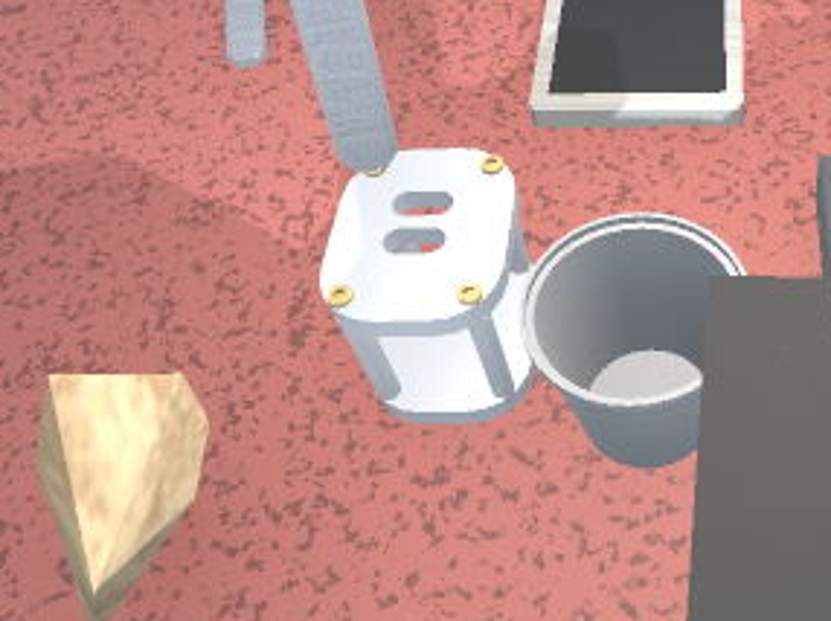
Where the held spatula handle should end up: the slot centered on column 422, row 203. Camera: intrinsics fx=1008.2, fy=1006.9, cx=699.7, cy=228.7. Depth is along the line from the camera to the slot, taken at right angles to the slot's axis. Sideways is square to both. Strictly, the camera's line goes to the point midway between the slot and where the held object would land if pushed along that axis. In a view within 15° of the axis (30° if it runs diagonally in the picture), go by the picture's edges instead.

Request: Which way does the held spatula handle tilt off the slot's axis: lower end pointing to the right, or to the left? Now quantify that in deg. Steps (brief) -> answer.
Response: Lower end at (371, 165)
30 mm back along its center line: (339, 47)
If it were straight, that would be at (322, 47)
The difference has a component of 15.8 px to the right
At about 6.05 px/mm, that's 15.8 / 6.05 = 2.6 mm
Its tail end leans asin(2.6 / 30) = 5° that way, so its lower end points to the left
Answer: 5 degrees left

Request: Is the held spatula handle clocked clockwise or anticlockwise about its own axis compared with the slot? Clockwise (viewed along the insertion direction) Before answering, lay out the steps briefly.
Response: Across its lower end, its midline runs from (353, 167) to (389, 162)
Matched to the slot, that would run from (353, 164) to (389, 165)
So it's rolled about 16° anticlockwise
Answer: Anticlockwise

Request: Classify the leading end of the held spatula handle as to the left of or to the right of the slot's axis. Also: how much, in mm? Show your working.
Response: Lower end at (371, 165), slot at (422, 203)
Gap along the axis ≈ 12.4 mm
Pushed straight in, it lands at (388, 206)
Its miss has a component of 32.4 px to the left
Scale that way ≈ 5.06 px/mm
Offset = 32.4 / 5.06 = 6.4 mm
Answer: 6.4 mm left

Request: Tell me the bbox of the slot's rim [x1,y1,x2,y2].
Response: [391, 191, 453, 215]

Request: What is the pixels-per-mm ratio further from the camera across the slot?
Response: 3.6

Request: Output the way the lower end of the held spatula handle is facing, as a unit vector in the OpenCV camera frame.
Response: [-0.07, 0.63, 0.78]

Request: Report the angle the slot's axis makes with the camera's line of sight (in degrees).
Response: 43
